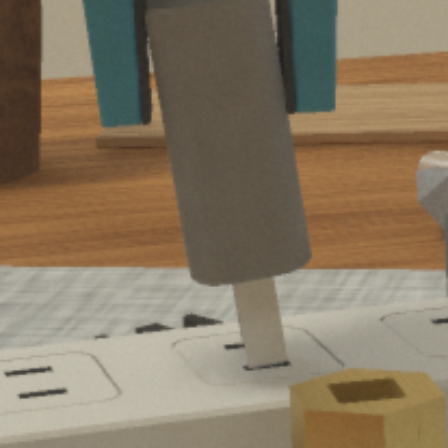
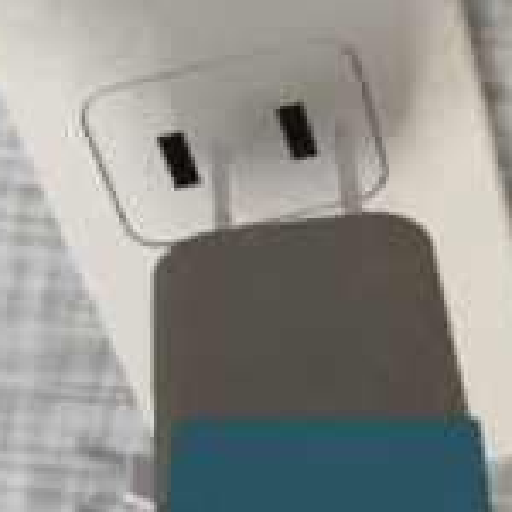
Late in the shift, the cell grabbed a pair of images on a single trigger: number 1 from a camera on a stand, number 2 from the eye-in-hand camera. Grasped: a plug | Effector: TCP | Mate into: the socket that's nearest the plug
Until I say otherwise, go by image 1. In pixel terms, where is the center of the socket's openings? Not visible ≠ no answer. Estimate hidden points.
[256, 355]
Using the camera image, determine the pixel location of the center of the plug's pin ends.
[264, 352]
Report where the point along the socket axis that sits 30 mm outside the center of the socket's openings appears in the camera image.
[248, 174]
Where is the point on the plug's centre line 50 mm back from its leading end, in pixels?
[213, 51]
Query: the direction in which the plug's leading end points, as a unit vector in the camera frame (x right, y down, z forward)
[0.15, 0.97, 0.20]
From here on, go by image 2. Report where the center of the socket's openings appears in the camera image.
[238, 146]
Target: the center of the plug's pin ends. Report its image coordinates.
[280, 145]
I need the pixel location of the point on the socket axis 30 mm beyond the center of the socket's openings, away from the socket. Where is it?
[249, 401]
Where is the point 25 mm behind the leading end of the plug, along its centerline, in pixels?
[305, 374]
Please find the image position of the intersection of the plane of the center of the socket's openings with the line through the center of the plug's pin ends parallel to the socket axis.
[279, 134]
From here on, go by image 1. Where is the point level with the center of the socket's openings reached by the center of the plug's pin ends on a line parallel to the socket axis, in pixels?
[265, 362]
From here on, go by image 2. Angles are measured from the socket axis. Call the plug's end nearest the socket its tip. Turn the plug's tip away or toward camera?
away
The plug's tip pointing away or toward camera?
toward
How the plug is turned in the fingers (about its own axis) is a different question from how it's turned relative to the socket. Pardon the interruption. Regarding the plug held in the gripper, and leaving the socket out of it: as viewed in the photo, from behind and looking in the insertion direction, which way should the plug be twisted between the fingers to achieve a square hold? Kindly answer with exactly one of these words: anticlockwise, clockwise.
clockwise
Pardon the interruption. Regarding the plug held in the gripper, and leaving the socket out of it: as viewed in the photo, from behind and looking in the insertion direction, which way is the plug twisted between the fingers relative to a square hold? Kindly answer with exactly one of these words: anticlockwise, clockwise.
anticlockwise
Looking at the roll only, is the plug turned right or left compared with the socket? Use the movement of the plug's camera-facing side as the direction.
Right
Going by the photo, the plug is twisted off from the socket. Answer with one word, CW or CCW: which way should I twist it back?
CCW
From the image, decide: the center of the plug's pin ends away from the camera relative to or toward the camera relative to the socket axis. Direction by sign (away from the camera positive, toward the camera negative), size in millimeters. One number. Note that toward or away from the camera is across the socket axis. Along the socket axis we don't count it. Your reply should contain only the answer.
-1.1
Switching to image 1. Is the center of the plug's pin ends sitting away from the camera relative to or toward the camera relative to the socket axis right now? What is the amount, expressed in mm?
Toward, 4.3 mm
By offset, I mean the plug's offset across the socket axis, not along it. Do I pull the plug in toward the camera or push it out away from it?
Push it out away from the camera, 4.3 mm.
